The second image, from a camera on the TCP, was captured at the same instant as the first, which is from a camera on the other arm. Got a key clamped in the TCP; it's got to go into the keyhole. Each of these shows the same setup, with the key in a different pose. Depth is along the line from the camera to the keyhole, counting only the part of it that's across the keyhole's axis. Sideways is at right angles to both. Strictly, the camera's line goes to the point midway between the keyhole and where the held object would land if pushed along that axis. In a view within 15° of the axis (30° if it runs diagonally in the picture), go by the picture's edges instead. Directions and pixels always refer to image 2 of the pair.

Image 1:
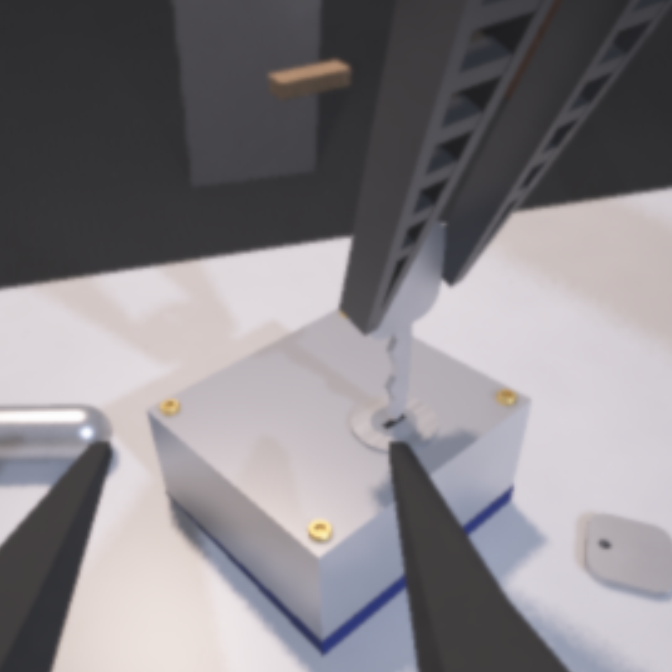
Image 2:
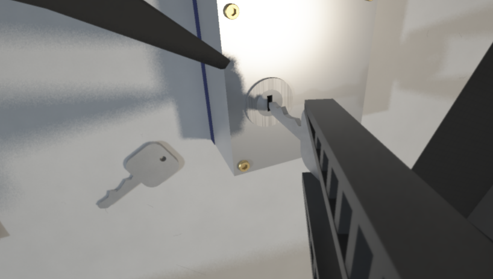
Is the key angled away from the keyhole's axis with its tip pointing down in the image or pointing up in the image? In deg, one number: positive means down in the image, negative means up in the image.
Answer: 0.0
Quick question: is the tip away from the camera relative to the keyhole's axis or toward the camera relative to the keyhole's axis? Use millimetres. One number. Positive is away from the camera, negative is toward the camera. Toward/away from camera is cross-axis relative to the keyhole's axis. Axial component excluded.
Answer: 0.0
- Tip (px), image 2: [271, 104]
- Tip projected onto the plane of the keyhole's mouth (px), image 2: [269, 103]

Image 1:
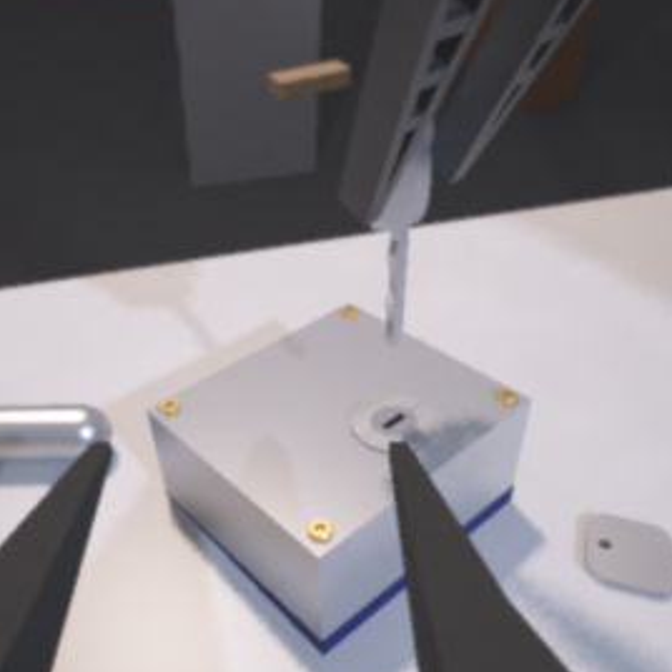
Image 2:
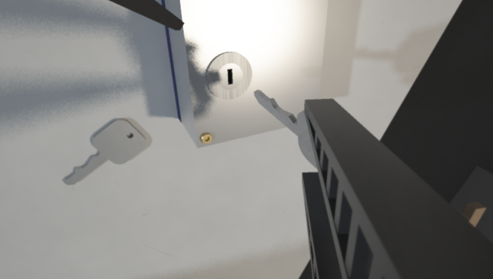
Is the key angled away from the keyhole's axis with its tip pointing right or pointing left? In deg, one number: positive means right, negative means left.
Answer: -9.6
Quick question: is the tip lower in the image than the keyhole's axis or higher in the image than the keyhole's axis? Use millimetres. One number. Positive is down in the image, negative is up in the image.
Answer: 0.7
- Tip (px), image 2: [256, 92]
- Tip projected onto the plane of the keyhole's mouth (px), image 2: [235, 77]

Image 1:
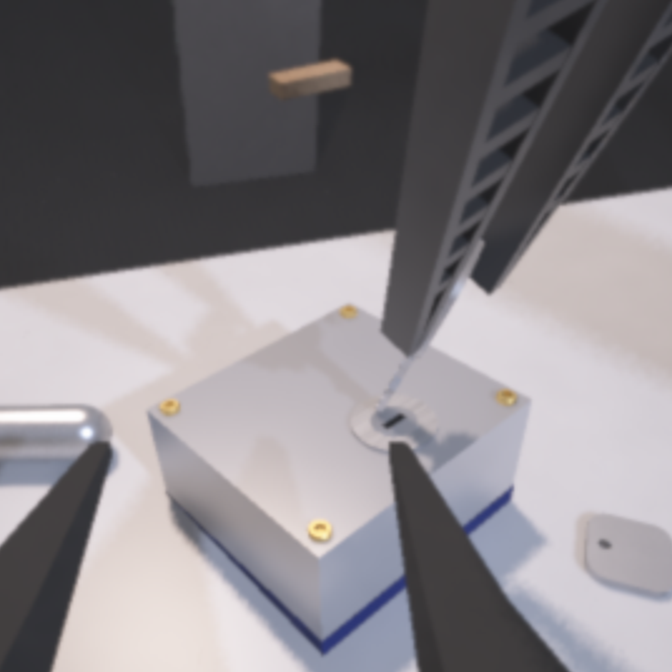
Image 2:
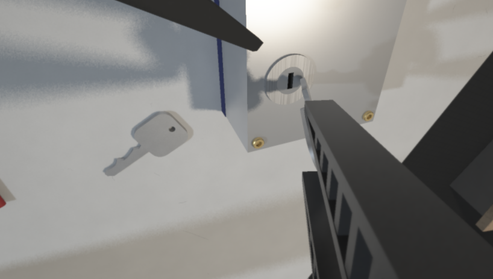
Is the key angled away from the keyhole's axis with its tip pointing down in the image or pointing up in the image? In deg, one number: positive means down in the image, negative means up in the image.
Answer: -19.0
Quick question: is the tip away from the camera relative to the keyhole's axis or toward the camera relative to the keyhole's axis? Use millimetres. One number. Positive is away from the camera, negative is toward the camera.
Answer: 4.3
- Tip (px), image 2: [303, 80]
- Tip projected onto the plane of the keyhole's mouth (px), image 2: [301, 78]
